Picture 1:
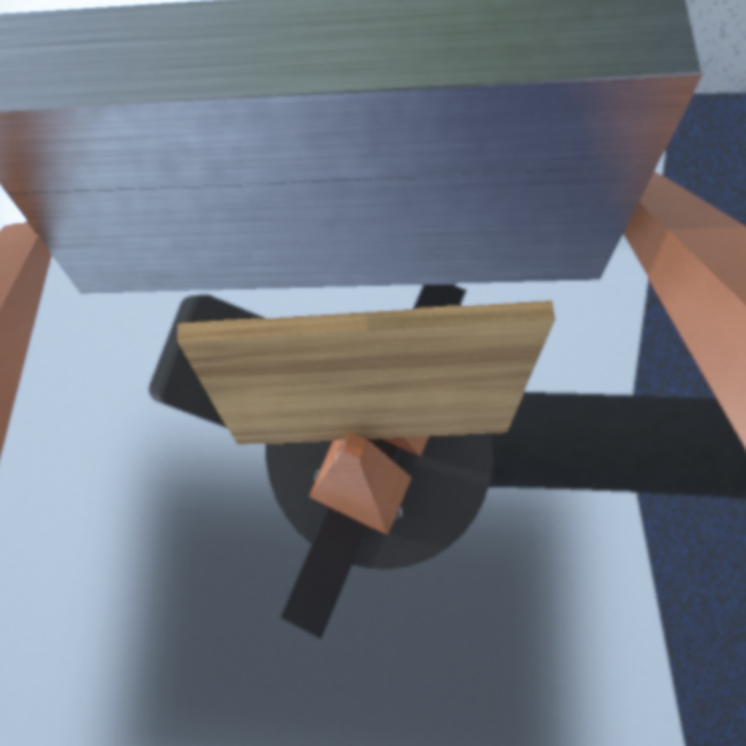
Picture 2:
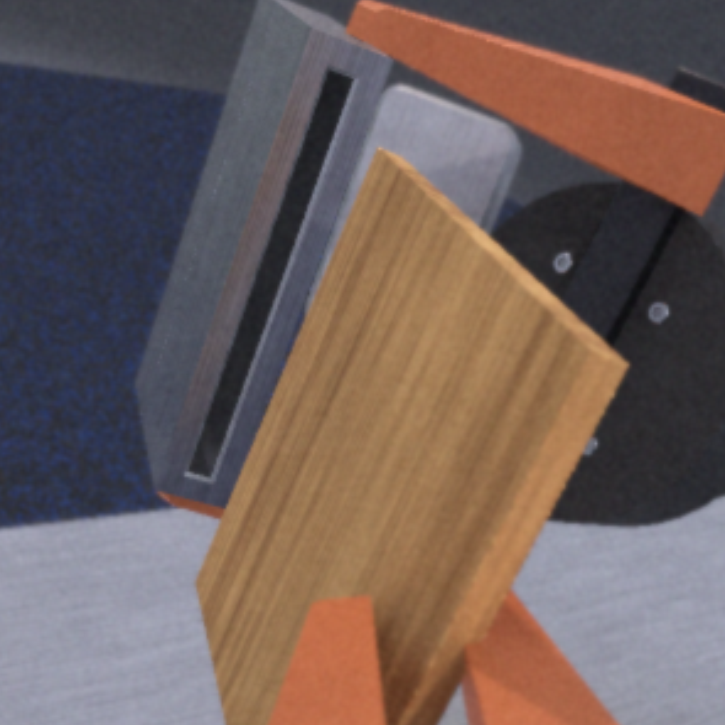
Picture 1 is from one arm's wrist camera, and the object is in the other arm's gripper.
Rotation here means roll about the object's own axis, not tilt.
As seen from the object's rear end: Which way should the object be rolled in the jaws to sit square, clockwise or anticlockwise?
anticlockwise

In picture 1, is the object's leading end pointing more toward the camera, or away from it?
toward

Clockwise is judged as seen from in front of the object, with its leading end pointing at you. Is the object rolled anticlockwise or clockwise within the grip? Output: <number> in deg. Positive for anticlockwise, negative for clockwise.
+28

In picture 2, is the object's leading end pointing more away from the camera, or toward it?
away
